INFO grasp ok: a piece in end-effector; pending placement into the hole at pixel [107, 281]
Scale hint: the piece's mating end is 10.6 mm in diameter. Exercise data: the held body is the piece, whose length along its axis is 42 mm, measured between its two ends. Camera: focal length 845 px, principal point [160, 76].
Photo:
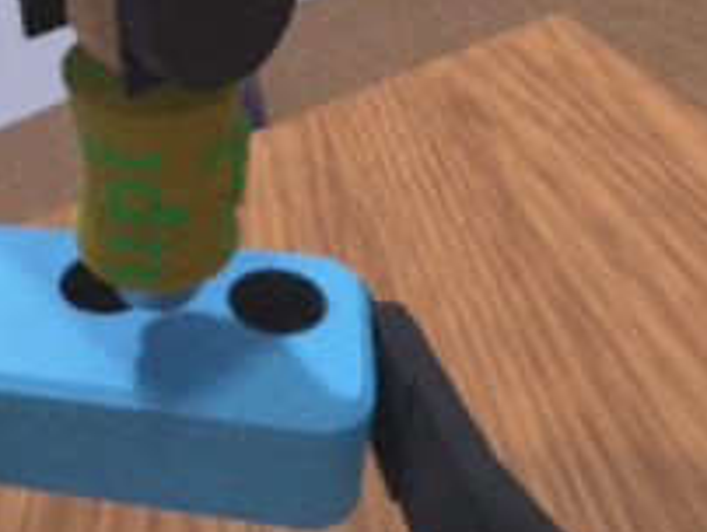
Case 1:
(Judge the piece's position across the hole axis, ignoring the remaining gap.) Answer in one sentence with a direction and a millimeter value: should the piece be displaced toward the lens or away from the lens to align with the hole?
It should be displaced 6.8 mm away from the lens.
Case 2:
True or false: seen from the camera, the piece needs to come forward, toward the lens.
False
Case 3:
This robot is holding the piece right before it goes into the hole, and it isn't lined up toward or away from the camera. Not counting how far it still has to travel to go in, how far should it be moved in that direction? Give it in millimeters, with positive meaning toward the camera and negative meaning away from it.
-6.8 mm
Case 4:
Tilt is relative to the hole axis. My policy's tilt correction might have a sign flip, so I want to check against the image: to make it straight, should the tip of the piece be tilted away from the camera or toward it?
The tip should be tilted toward the camera.
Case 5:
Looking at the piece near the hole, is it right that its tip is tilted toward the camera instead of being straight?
No
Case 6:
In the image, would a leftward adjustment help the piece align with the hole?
Yes
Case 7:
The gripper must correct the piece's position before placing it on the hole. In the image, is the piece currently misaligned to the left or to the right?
To the right
